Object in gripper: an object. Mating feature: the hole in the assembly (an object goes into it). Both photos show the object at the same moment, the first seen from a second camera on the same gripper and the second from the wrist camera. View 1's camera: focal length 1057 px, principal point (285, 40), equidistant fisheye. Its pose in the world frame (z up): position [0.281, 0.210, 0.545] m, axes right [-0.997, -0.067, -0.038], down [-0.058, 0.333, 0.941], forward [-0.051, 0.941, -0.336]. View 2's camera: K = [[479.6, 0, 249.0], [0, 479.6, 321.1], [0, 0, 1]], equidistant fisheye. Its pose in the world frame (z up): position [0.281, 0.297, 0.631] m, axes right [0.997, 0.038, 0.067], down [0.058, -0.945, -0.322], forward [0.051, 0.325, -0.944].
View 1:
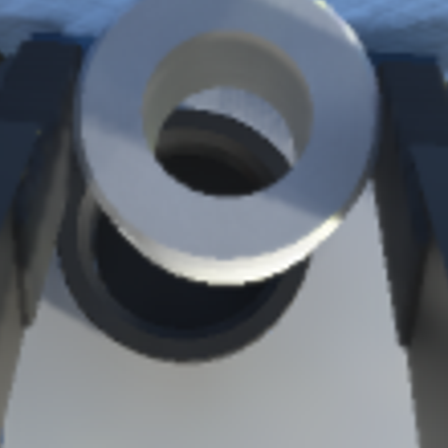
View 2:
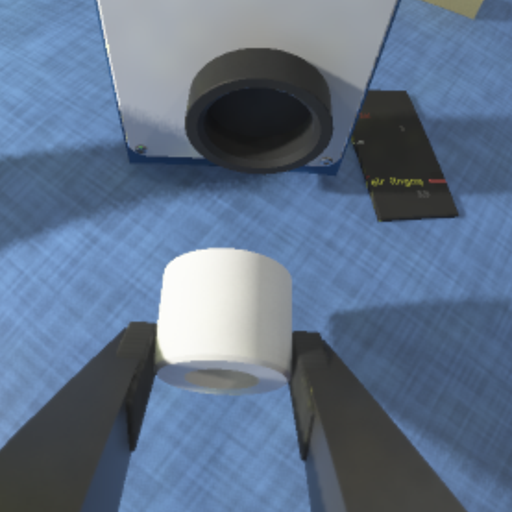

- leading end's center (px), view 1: (224, 155)
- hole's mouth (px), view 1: (184, 232)
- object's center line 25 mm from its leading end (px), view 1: (227, 117)
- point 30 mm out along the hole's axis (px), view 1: (179, 201)
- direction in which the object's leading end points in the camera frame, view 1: [-0.07, 0.28, 0.96]
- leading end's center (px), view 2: (227, 281)
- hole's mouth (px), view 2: (258, 131)
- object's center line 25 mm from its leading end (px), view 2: (222, 370)
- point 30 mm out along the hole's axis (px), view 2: (255, 209)
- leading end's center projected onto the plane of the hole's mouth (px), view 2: (237, 135)
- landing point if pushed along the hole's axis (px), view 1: (221, 220)

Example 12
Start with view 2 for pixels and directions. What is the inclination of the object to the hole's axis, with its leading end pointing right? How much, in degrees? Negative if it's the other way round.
0

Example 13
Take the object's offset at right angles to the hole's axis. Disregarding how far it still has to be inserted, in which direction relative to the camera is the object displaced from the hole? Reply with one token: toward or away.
away

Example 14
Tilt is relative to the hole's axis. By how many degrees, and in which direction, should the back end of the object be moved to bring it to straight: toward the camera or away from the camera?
3°, away from the camera

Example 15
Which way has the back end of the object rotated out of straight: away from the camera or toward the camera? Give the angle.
Toward the camera, 3°

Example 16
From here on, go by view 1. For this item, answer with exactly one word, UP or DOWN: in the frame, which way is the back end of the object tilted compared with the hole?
DOWN

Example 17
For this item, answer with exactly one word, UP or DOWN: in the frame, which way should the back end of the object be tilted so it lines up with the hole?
UP
